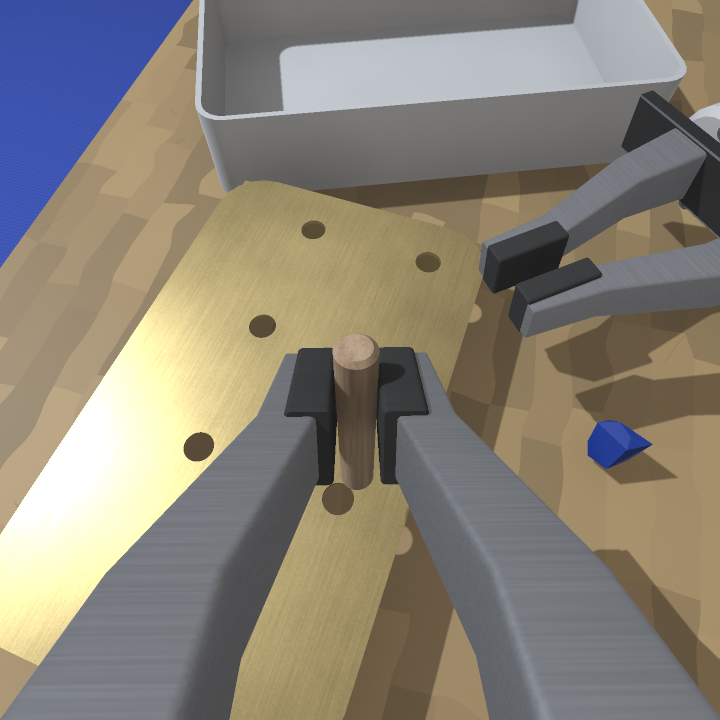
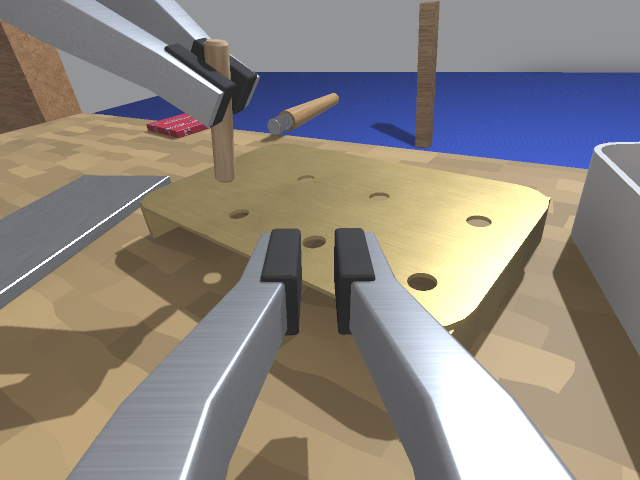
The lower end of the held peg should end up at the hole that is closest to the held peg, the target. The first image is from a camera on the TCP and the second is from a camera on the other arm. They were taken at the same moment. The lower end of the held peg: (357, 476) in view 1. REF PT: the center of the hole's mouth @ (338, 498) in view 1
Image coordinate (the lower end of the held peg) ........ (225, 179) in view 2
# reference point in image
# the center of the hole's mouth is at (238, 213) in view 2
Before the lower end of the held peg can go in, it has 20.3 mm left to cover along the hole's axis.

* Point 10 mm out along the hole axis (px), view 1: (336, 491)
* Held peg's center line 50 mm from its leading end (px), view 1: (356, 360)
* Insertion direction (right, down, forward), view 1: [0.01, 0.45, 0.89]
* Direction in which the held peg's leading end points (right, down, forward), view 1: [0.00, 0.61, 0.79]
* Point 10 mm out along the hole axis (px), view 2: (234, 194)
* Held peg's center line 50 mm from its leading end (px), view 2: (216, 52)
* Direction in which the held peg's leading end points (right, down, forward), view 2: [-0.08, 0.81, 0.58]
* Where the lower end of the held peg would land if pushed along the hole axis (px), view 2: (235, 220)
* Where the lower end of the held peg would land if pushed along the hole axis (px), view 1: (357, 493)
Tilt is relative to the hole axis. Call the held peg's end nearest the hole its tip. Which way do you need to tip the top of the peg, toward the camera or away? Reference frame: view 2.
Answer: away
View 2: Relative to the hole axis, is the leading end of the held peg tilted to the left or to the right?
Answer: Left
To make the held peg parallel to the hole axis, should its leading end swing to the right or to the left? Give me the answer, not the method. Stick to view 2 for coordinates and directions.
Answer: Right
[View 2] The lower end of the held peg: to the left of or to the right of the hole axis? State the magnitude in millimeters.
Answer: Left, 2 mm
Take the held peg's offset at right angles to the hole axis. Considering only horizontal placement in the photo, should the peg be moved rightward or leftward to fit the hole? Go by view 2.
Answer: It should be moved rightward.
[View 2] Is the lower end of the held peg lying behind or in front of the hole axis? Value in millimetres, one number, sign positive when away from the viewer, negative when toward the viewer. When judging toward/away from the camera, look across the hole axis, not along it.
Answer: -6
